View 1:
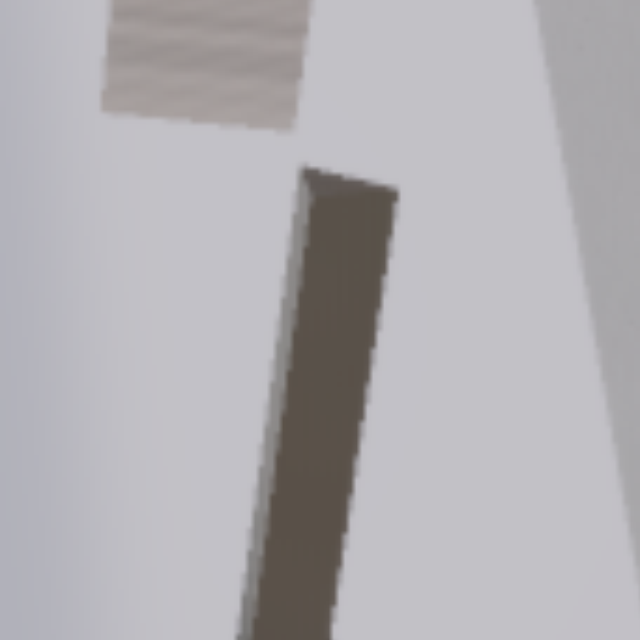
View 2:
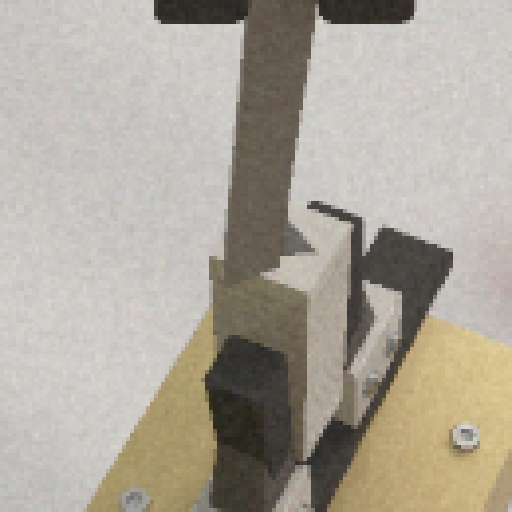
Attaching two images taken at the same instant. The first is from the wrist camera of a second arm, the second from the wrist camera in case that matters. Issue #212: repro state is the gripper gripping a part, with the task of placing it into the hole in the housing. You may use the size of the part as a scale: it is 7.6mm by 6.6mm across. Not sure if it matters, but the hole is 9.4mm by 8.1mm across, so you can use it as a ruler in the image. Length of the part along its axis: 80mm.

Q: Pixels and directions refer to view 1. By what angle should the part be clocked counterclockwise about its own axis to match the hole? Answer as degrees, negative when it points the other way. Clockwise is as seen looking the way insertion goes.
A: -26

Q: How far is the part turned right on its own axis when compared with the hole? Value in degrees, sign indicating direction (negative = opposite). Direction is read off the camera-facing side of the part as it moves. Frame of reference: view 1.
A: -26

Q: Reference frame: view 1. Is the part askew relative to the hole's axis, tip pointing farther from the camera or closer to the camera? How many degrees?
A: 6 deg farther

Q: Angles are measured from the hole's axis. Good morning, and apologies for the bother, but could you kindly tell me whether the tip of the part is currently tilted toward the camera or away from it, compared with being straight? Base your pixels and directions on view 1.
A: Away

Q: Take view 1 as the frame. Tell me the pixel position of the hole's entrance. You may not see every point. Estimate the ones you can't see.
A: [199, 85]

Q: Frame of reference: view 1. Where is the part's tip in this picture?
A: [336, 183]

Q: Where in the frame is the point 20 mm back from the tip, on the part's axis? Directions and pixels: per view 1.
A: [299, 444]

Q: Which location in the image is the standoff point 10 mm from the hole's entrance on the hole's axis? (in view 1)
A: [184, 219]

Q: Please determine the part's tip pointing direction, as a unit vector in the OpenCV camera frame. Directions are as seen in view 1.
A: [0.09, -0.93, -0.37]

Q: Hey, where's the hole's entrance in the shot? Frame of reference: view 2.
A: [280, 239]

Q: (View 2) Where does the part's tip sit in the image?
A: [242, 264]

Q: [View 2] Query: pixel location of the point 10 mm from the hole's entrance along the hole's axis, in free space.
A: [280, 185]

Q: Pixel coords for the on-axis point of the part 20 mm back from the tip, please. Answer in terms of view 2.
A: [254, 154]

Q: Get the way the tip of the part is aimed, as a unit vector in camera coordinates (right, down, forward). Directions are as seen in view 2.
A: [-0.04, 0.59, 0.81]

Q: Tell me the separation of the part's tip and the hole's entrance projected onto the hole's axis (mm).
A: 6.1

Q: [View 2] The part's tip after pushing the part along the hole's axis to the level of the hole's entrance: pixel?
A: [243, 296]

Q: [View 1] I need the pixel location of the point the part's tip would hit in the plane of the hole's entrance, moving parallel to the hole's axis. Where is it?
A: [349, 100]
